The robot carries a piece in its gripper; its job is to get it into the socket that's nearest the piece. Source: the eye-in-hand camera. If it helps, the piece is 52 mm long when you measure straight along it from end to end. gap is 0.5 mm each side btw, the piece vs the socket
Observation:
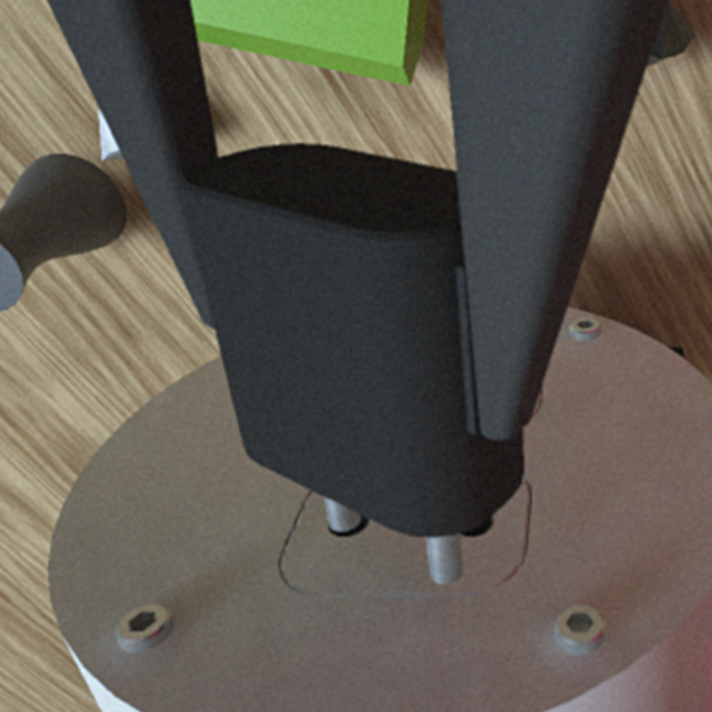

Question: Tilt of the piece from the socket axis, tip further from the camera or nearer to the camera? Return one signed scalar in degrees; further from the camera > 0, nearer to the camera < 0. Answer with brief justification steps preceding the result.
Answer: If it were straight, the piece would be seen about 47° from end-on
It's seen about 48° from end-on
Its tail end leans 48 - 47 = 1° further from the camera, so its tip points nearer to the camera
=> -1
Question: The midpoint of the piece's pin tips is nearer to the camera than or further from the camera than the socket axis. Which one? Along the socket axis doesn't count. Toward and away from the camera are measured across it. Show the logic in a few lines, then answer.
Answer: Tip at (394, 548), socket at (411, 522)
Gap along the axis ≈ 4.1 mm
Pushed straight in, it lands at (398, 569)
Its miss has a component of 42.3 px nearer to the camera
Scale that way ≈ 4.79 px/mm
Offset = 42.3 / 4.79 = 8.8 mm
=> Nearer
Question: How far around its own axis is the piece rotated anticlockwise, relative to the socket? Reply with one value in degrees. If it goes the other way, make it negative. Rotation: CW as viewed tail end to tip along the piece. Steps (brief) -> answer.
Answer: Across its tip, its midline runs from (383, 557) to (404, 539)
Matched to the socket, that would run from (390, 559) to (397, 537)
So it's rolled about 31° clockwise
=> -31
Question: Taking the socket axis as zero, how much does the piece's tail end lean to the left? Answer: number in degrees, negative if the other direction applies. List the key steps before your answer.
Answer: Tip at (394, 548)
50 mm back along its center line: (344, 201)
If it were straight, that would be at (328, 206)
The difference has a component of 16.6 px to the right
At about 9.63 px/mm, that's 16.6 / 9.63 = 1.7 mm
Its tail end leans asin(1.7 / 50) = 2° that way, so its tip points to the left
=> -2
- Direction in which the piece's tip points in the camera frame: [0.00, 0.87, 0.49]
